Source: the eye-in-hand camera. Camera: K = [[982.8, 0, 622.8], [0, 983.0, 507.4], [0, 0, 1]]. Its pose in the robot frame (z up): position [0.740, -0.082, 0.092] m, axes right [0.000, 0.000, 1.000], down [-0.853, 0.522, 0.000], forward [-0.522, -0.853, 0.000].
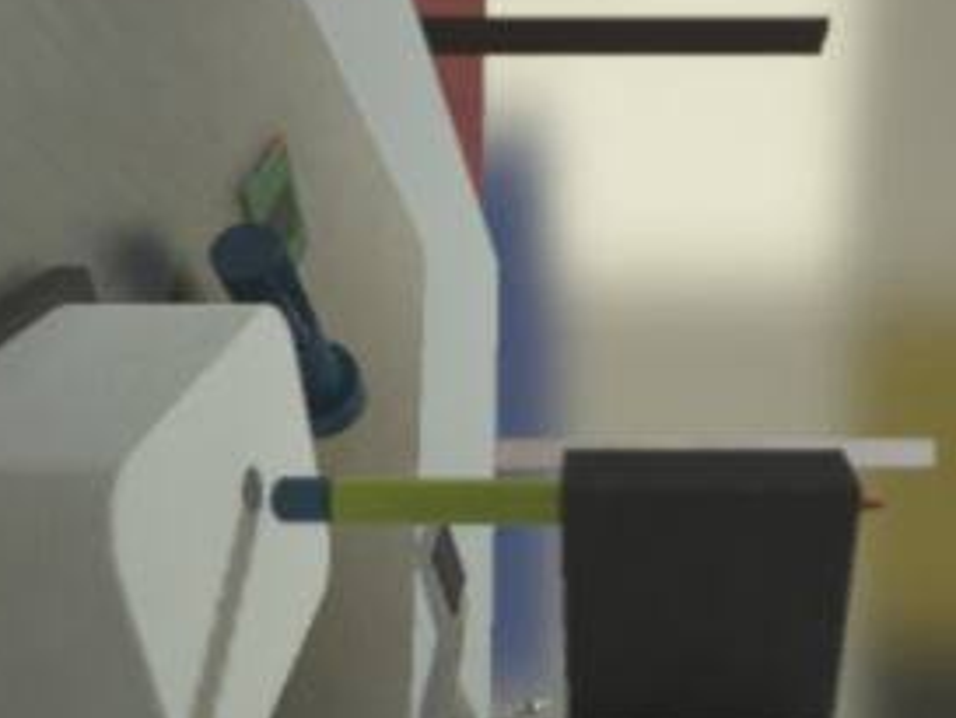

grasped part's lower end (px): (275, 499)
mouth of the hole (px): (252, 492)
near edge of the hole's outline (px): (242, 492)
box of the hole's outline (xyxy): [242, 465, 263, 520]
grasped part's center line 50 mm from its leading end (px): (612, 502)
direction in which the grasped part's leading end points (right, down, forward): [-1.00, -0.01, -0.01]
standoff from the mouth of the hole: 0.3 cm
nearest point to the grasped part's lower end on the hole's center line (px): (274, 492)
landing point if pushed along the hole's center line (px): (254, 499)
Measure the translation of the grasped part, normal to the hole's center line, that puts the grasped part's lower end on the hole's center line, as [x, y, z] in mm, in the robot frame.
[1.2, 0.0, 0.0]
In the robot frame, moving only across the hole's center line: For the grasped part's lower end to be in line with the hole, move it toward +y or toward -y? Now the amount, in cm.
0.0 cm
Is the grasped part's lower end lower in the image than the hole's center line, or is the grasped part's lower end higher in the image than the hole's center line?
lower
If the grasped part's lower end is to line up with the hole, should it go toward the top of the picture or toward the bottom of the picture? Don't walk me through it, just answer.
up
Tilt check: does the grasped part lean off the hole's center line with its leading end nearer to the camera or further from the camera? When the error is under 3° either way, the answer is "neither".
neither
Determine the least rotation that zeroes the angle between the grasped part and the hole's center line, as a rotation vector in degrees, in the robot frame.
[0, 1, 0]
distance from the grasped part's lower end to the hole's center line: 0.1 cm
